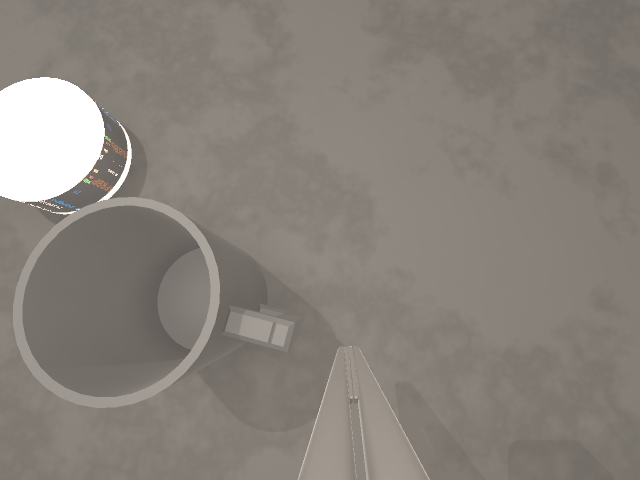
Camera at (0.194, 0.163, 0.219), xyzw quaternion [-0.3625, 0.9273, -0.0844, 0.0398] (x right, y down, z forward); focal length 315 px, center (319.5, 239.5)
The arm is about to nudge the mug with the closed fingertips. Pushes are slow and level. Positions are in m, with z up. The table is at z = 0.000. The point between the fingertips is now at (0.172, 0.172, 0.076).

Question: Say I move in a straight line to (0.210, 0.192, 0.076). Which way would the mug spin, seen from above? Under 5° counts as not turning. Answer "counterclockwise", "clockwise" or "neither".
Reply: neither
